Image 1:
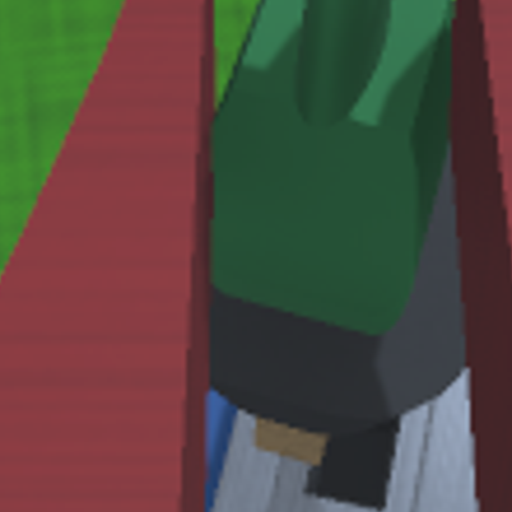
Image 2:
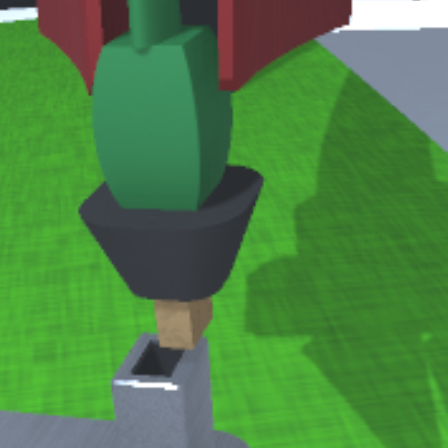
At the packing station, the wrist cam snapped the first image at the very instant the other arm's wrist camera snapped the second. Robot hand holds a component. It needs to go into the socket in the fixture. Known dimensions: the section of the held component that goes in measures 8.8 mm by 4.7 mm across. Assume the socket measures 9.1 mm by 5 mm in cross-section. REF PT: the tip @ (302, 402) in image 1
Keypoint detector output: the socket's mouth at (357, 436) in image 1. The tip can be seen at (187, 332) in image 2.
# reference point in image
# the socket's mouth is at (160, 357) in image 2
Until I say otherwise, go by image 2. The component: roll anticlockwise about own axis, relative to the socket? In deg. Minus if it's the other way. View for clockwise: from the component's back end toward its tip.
-3
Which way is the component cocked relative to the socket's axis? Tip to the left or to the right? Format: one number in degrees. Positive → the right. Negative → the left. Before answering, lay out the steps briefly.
Tip at (187, 332)
30 mm back along its center line: (164, 118)
If it were straight, that would be at (172, 115)
The difference has a component of 8.3 px to the left
At about 8.3 px/mm, that's 8.3 / 8.3 = 1.0 mm
Its back end leans asin(1.0 / 30) = 2° that way, so its tip points to the right
=> 2
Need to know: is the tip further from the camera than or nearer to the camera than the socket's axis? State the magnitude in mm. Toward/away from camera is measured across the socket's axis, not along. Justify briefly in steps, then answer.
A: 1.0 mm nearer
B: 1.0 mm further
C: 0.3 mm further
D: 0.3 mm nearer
Image 2: tip at (187, 332), socket at (160, 357)
Image 1: tip at (302, 402), socket at (357, 436)
Let g be the gap along the axis, d the offset away from image 2's camera, and s the offset to the right in image 2
s ≈ 3.9 mm
In image 2 it looks 3.0 mm out along the axis: 0.87 g + 0.49 d - 0.01 s = 3.0
In image 1 it looks 1.8 mm out along the axis: 0.42 g - 0.88 d - 0.21 s = 1.8
Solving: g = 4.1 mm, d = -1.0 mm
=> A
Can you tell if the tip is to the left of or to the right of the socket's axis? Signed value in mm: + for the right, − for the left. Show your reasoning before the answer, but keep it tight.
Tip at (187, 332), socket at (160, 357)
Gap along the axis ≈ 4.0 mm
Pushed straight in, it lands at (189, 358)
Its miss has a component of 28.7 px to the right
Scale that way ≈ 7.35 px/mm
Offset = 28.7 / 7.35 = 3.9 mm
=> 3.9
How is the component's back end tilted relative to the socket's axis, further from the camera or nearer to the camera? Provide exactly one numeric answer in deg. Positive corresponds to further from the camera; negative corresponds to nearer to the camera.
-2
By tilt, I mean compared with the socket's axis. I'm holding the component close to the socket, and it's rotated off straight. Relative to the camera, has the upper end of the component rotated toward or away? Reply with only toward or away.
toward
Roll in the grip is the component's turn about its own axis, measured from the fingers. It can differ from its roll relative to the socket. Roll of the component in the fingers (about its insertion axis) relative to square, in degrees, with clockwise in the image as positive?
16°
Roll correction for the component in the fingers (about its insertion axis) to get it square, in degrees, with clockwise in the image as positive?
-16°
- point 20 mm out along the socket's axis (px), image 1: (372, 298)
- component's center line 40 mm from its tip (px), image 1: (343, 45)
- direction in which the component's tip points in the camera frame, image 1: [-0.05, 0.72, 0.70]
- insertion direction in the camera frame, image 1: [-0.02, 0.69, 0.72]
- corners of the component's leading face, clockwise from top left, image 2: (181, 316), (212, 318), (193, 349), (161, 347)
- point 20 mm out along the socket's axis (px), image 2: (148, 221)
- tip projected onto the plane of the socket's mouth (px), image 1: (301, 428)
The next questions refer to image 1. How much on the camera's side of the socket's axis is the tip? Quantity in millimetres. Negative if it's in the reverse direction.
-0.2
